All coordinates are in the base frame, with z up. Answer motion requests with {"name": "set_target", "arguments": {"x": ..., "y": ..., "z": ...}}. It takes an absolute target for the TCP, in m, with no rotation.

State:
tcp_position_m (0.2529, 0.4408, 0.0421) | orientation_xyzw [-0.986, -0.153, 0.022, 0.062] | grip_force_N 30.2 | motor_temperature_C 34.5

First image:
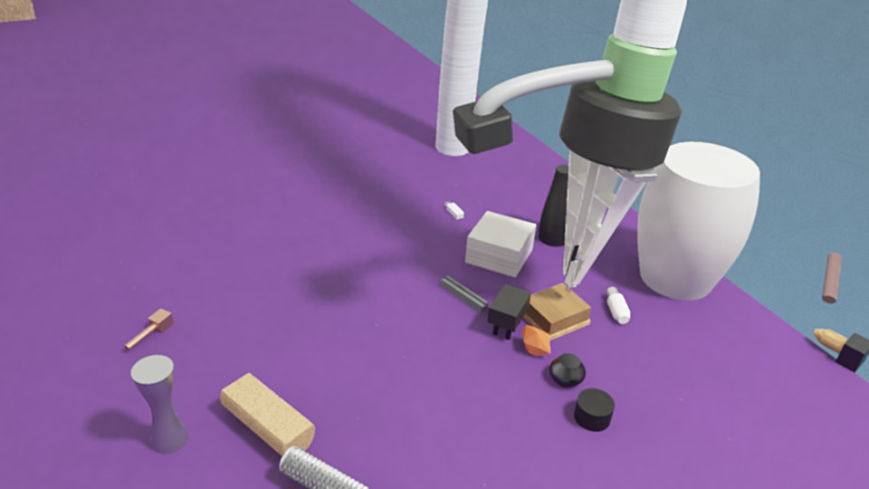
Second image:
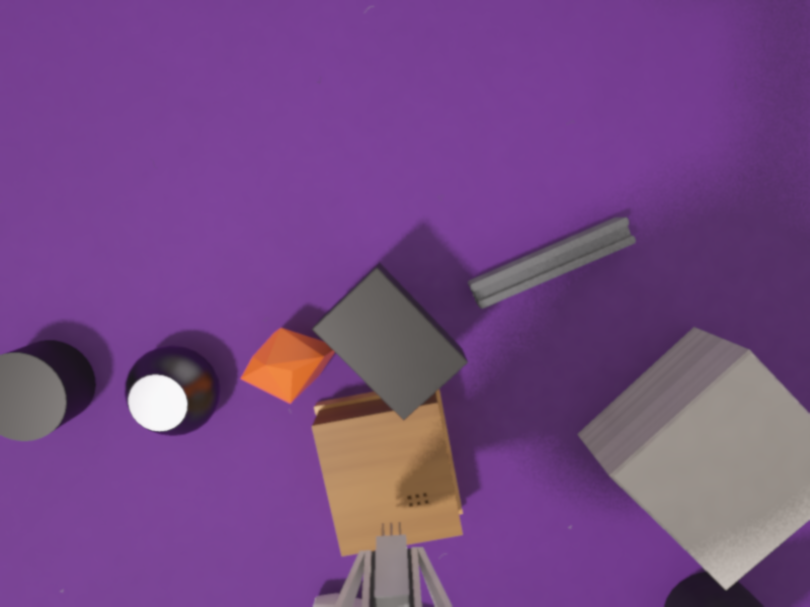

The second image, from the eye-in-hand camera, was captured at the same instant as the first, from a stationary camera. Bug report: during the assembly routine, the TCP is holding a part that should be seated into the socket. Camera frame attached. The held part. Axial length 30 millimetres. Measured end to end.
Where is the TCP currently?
(0.2529, 0.4408, 0.0421)

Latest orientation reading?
[-0.986, -0.153, 0.022, 0.062]
